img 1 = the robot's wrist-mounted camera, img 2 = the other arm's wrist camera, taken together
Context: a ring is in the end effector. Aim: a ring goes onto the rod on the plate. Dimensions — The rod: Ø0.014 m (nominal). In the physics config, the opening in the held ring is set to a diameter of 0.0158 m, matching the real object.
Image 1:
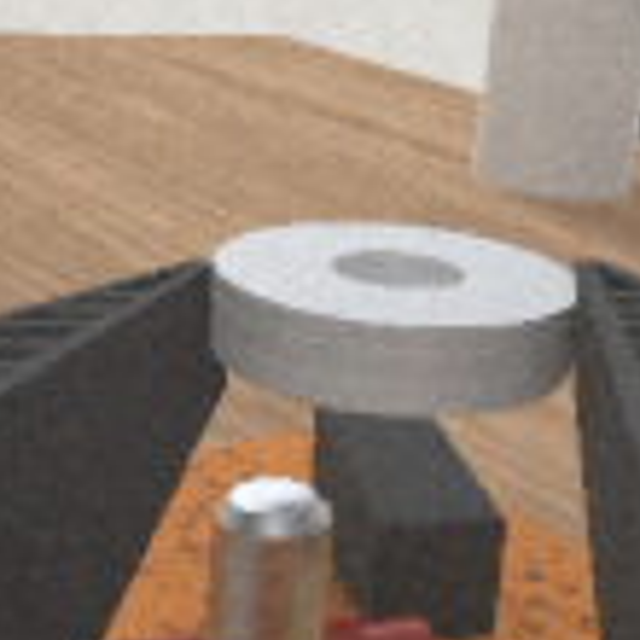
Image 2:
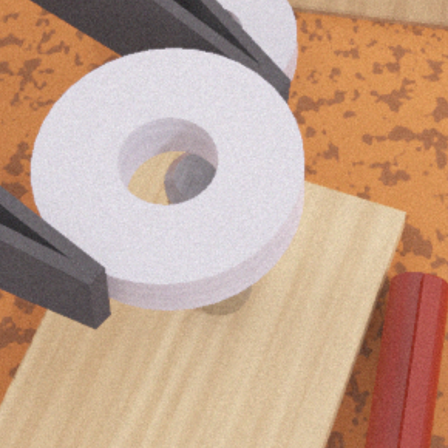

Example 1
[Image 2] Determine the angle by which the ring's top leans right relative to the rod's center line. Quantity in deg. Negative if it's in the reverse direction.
0
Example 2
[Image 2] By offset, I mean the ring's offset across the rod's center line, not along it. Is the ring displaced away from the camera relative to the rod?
No
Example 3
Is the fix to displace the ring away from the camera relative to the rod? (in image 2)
Yes
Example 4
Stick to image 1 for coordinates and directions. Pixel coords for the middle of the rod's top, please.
(274, 497)
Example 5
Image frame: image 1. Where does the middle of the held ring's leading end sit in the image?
(392, 351)
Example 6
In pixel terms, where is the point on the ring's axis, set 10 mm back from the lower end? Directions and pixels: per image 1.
(399, 270)
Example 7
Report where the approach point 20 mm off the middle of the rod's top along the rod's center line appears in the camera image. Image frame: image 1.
(284, 335)
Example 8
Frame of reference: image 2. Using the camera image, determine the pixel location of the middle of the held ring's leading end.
(175, 192)
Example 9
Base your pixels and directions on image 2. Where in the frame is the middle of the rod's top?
(201, 175)
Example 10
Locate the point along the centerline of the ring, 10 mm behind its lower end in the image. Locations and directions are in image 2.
(168, 161)
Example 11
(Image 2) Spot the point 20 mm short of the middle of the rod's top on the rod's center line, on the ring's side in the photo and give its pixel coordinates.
(190, 114)
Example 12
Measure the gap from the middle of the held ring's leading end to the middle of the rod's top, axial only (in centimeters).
1.7
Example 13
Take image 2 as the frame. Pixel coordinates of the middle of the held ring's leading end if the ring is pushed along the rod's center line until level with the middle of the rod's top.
(185, 240)
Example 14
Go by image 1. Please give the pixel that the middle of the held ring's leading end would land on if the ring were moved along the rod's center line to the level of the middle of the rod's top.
(380, 486)
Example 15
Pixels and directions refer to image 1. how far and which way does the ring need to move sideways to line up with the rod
12 mm left
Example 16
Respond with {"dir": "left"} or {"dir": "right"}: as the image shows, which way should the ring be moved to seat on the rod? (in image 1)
{"dir": "left"}
